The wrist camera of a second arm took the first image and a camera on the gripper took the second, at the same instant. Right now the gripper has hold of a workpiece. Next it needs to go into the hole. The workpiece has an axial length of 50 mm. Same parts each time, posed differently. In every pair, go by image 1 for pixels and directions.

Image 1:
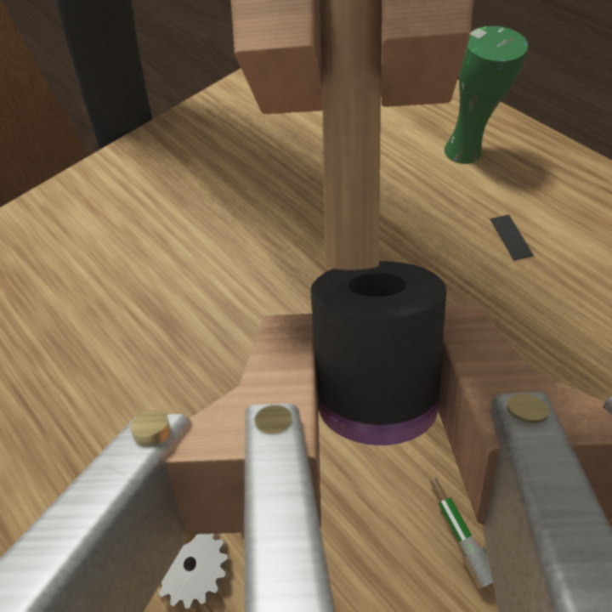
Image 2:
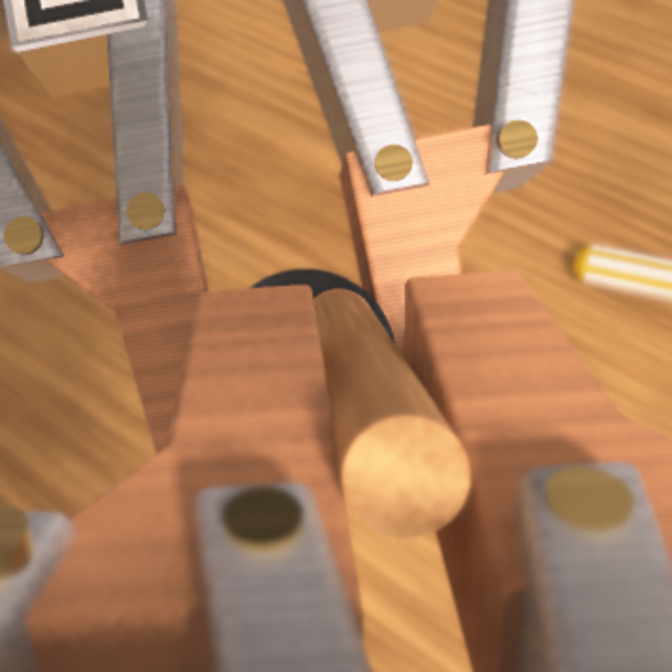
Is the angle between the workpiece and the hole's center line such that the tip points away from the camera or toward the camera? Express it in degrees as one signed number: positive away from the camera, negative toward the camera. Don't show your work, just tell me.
-11
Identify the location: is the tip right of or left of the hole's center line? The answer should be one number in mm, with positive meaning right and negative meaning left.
-4
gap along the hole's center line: 5 mm

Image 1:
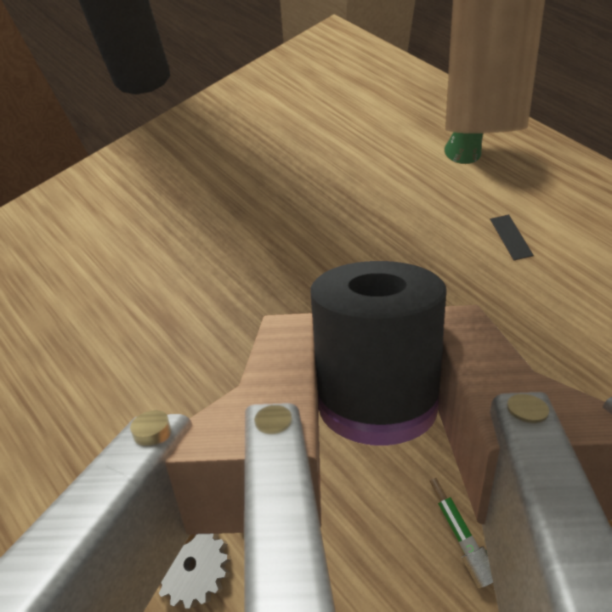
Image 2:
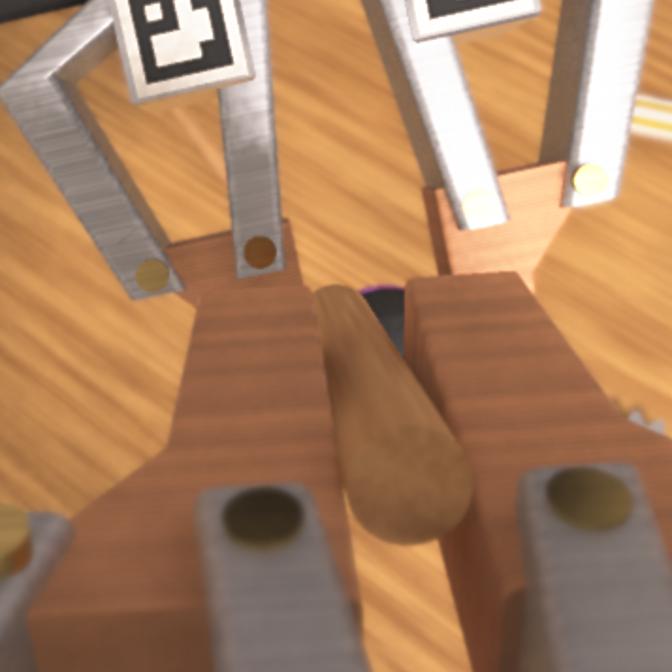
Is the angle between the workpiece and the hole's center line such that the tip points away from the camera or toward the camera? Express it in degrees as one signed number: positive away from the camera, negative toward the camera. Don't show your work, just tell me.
0
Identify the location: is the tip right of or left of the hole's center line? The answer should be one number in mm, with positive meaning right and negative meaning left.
12
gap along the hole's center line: 23 mm

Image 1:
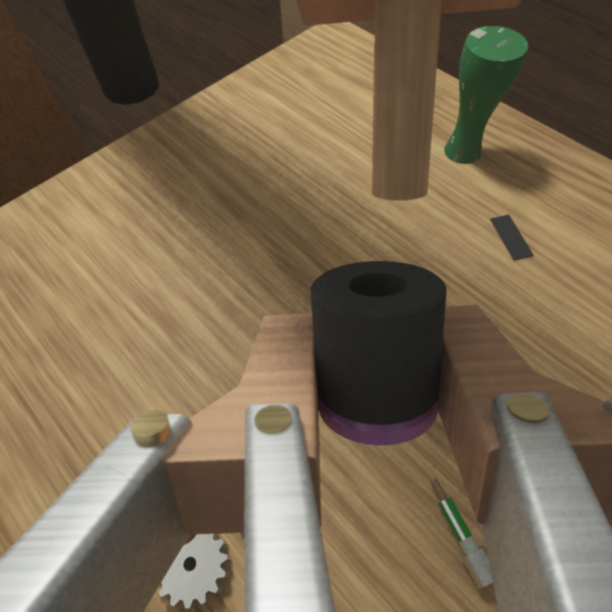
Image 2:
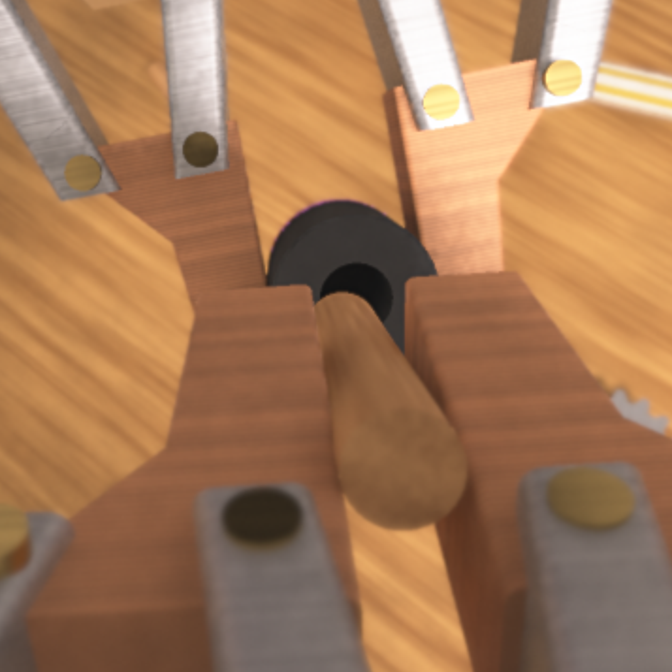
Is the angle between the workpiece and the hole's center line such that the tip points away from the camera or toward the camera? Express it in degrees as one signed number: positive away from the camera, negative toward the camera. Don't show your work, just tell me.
2
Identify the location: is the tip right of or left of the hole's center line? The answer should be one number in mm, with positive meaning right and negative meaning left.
3
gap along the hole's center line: 14 mm

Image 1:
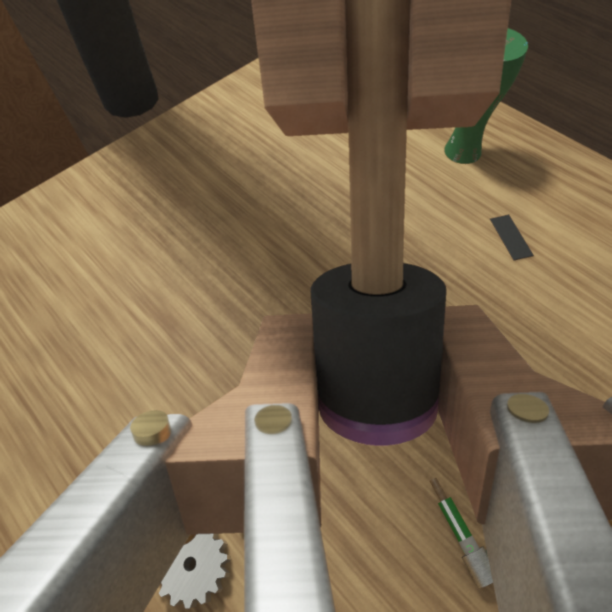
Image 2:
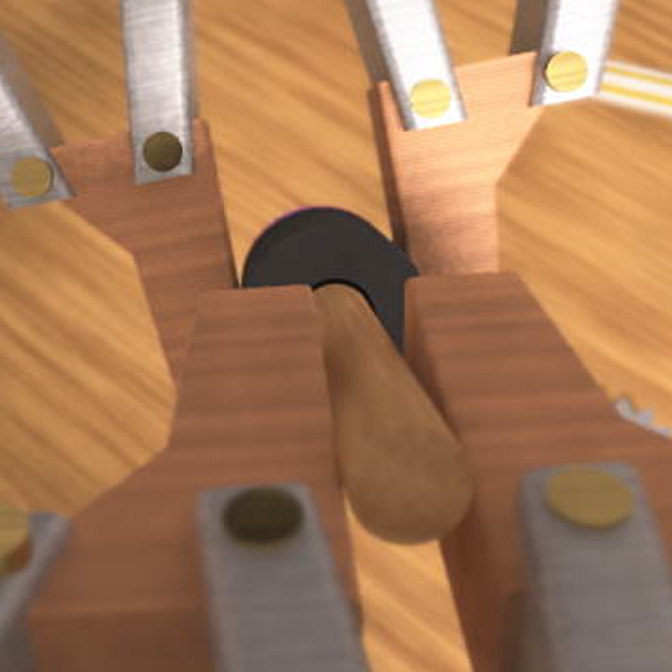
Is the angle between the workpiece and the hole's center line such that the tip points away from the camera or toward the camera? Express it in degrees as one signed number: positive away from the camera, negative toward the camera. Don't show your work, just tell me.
0
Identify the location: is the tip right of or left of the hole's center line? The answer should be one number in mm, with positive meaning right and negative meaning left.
0
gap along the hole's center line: 0 mm

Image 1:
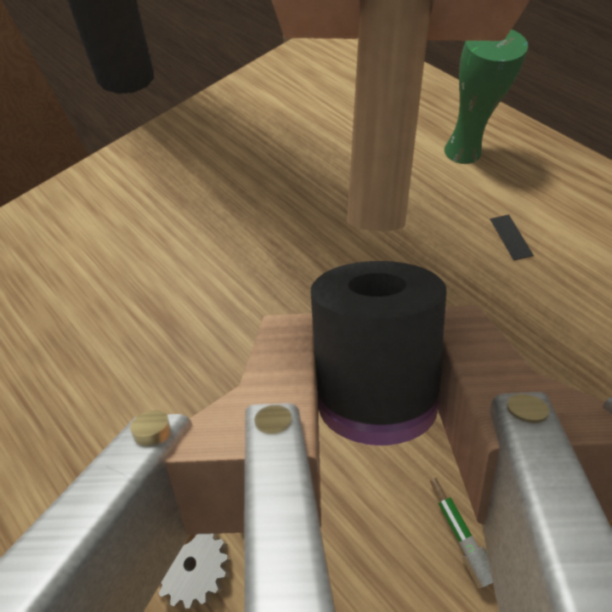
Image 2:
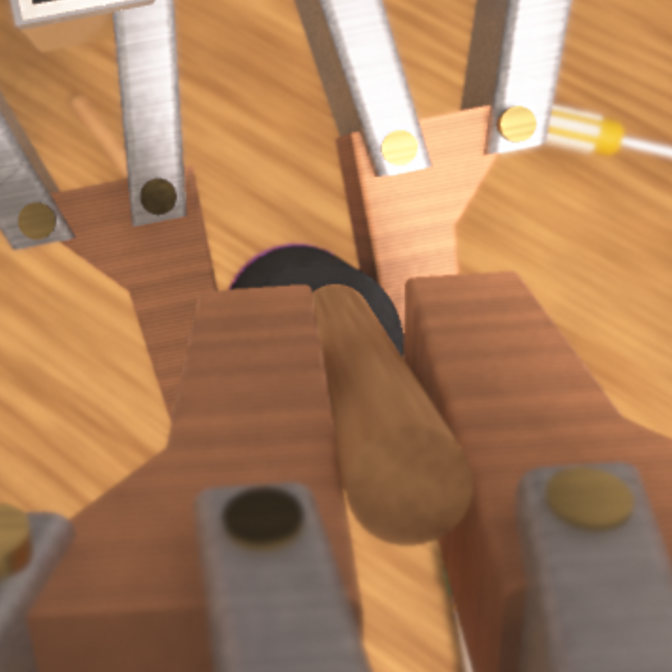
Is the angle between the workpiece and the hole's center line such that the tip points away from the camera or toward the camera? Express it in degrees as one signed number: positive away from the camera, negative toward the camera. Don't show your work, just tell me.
-1
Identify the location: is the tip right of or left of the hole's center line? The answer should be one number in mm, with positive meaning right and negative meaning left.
0
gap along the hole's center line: 11 mm
